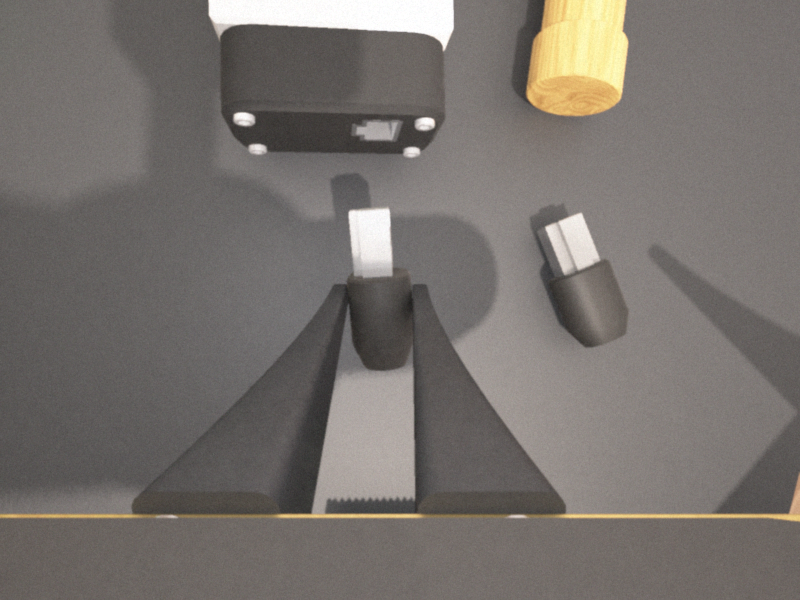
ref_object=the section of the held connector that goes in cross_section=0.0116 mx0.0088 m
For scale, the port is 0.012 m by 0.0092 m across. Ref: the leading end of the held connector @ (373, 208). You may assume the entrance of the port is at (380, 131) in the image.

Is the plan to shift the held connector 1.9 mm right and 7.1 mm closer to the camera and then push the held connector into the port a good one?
No. That move goes the wrong way. Swing the held connector's back end 3° left and 14° closer to the camera, pivoting on its tip. Turn it 8° clockwise, as seen from its back end. Shift the held connector 1.9 mm right and 7.1 mm farther from the camera. Then guide it straight in.

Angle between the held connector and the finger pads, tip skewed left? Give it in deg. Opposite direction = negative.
4

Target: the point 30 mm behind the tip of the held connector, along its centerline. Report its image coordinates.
(383, 335)

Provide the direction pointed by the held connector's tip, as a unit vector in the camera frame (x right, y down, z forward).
[-0.07, -0.98, -0.20]

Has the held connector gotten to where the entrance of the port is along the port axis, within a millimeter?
No

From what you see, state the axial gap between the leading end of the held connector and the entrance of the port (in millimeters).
20.4 mm

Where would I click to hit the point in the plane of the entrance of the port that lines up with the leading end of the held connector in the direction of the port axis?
(371, 120)

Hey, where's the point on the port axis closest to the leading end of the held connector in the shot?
(382, 214)

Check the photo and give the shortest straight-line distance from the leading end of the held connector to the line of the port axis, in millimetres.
7.3 mm
